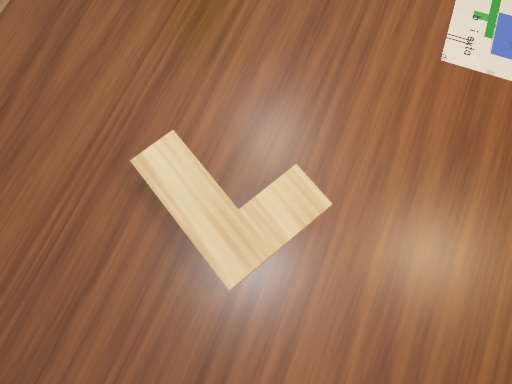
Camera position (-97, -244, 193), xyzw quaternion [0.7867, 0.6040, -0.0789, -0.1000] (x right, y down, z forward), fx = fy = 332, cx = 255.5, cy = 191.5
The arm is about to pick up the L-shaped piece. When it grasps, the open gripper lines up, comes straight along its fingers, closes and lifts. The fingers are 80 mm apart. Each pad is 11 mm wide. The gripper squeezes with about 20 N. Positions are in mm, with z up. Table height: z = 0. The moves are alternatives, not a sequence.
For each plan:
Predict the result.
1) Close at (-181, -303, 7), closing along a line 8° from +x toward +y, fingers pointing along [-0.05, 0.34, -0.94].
The fingers miss it, and close on air.
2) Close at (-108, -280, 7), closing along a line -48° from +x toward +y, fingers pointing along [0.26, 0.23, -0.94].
A finger hits the L-shaped piece on the way in.
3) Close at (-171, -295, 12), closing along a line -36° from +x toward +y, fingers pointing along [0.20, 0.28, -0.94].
It slips out as the fingers close.
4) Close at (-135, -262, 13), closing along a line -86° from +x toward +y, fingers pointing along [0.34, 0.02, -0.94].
A finger hits the L-shaped piece on the way in.
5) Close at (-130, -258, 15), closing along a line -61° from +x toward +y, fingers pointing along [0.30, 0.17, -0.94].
It's held firmly, and lifts cleanly.
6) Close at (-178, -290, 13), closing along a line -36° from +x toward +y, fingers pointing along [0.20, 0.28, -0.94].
It slips out as the fingers close.
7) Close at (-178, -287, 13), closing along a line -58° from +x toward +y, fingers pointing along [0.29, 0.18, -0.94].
It's held firmly, and lifts cleanly.
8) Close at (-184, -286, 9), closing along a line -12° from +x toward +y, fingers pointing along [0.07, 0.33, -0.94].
It slips out as the fingers close.
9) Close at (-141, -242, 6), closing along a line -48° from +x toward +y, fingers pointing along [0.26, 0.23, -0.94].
It's held firmly, and lifts cleanly.
